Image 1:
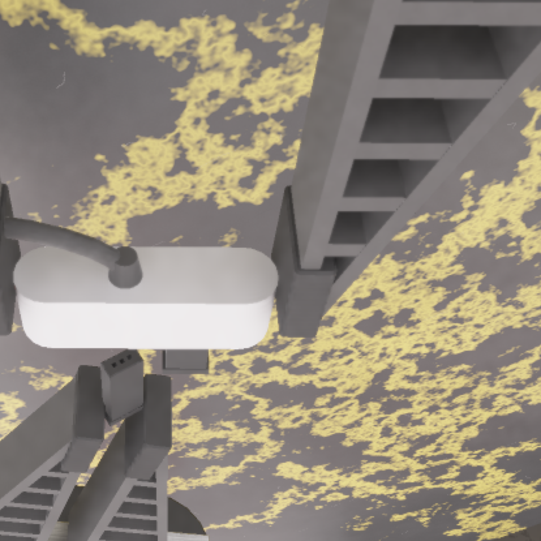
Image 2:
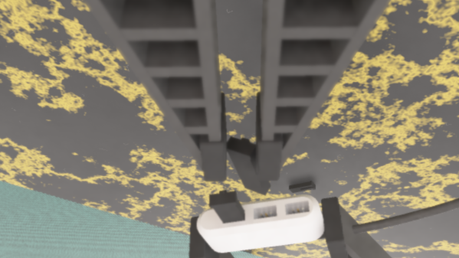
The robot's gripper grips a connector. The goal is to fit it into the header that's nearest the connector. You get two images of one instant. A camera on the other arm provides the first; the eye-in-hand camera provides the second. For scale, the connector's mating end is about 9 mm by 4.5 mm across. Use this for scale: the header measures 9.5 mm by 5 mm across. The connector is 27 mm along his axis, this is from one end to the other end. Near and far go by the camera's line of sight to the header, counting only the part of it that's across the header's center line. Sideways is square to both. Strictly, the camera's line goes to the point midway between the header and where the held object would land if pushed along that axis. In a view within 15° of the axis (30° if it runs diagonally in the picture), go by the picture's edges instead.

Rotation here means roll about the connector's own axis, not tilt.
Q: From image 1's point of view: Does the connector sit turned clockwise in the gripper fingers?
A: no
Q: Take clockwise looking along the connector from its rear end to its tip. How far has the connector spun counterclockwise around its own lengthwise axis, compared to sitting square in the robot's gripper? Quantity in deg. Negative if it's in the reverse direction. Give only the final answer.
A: -31
